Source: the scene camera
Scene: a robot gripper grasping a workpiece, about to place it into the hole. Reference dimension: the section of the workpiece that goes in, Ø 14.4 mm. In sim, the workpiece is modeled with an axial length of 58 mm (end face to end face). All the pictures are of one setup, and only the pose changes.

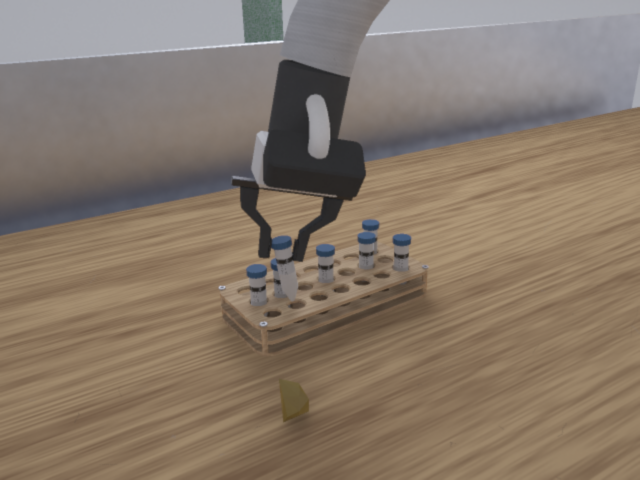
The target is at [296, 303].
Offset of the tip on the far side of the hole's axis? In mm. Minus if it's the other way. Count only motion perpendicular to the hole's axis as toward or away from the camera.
-2.8
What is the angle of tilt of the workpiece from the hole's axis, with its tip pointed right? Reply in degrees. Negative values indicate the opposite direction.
8
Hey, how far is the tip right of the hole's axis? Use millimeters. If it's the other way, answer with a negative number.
-2.9
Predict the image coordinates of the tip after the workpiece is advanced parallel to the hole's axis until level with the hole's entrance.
[293, 305]
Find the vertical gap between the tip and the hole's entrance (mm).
5.1 mm

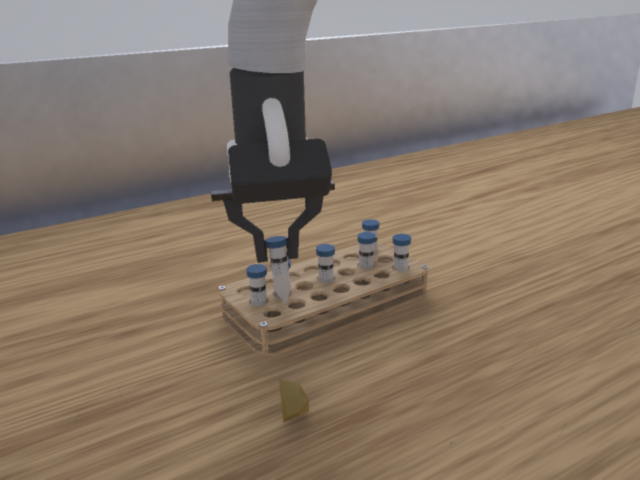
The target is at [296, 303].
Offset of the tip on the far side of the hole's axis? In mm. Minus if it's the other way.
-2.1
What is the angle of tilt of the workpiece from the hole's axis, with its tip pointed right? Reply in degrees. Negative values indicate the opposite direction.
5
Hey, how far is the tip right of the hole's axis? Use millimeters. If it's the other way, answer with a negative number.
-9.8
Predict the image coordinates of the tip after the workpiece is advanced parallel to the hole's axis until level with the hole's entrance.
[285, 305]
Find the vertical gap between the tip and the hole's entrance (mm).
3.5 mm

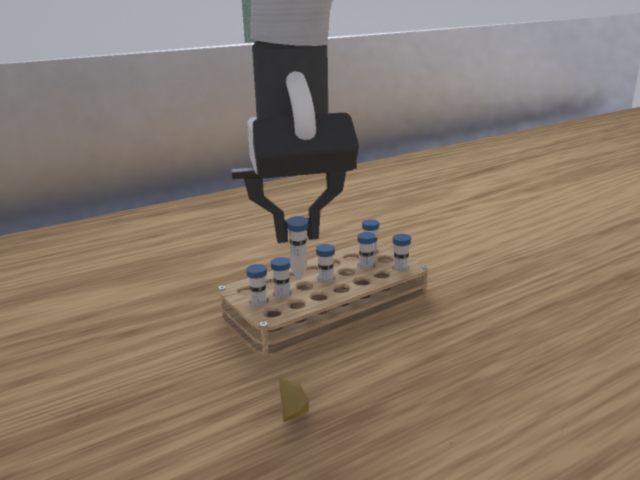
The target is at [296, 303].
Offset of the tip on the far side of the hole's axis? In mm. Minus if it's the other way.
5.1
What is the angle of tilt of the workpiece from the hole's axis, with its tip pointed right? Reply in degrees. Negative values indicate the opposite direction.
-1
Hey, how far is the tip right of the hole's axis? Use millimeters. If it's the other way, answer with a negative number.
3.3
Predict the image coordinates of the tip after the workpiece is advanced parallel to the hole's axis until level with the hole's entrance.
[299, 300]
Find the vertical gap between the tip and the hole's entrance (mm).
21.4 mm

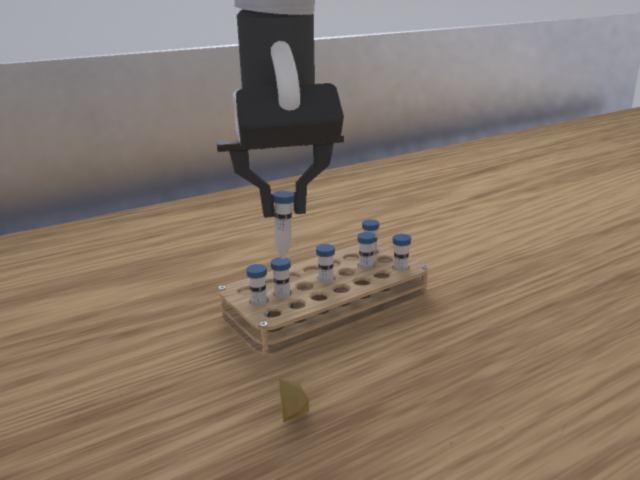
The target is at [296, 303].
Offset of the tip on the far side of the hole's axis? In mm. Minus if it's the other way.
4.7
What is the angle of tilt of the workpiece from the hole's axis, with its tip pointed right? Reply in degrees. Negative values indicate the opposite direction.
-4
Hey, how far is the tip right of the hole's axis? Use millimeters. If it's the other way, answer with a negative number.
-9.7
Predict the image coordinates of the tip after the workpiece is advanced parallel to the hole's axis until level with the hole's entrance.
[285, 301]
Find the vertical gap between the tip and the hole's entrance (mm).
42.6 mm

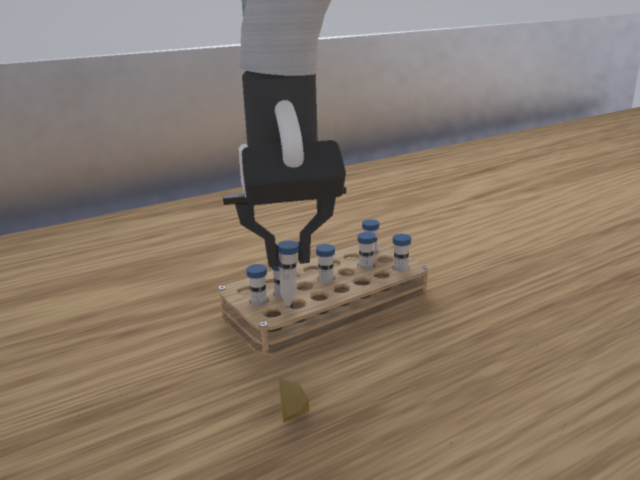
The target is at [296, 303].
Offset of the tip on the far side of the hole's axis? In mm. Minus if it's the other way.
-2.3
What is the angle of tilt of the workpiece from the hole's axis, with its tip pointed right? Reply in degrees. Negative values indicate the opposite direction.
-3
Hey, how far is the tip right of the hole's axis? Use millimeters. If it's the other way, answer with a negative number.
-7.2
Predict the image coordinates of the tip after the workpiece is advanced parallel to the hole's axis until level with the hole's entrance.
[288, 305]
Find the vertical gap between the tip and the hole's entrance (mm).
0.2 mm

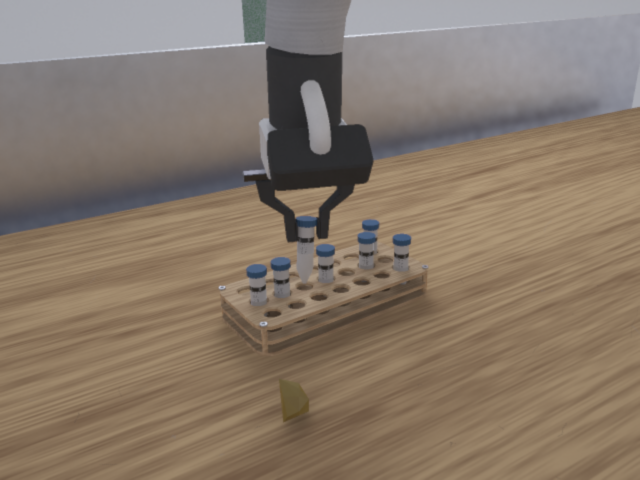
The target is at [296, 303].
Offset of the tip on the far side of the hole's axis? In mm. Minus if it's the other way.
1.0
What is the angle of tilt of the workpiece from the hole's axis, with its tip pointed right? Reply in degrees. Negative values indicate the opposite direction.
-4
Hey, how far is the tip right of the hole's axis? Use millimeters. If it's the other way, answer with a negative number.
7.9
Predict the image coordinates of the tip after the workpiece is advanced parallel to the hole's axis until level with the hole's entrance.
[305, 302]
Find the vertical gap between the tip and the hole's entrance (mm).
19.7 mm
